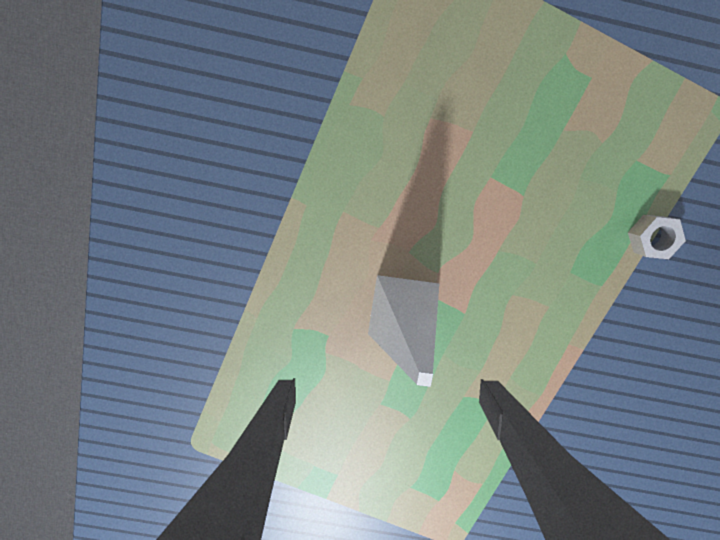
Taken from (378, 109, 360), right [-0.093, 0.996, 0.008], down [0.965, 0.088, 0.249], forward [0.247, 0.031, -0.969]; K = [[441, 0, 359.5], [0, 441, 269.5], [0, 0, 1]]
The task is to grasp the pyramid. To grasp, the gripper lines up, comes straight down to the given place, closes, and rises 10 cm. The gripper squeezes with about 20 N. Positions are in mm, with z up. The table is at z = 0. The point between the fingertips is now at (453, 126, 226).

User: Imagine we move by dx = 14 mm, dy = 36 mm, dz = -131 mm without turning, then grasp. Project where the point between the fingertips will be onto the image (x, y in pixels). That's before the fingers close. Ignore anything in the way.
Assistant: (427, 309)

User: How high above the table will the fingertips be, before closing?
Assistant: 95 mm

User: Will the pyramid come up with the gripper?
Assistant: No

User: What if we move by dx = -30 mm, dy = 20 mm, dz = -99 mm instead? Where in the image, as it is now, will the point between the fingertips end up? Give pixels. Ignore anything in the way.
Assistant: (418, 249)

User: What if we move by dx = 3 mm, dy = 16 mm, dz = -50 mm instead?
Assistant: (413, 340)
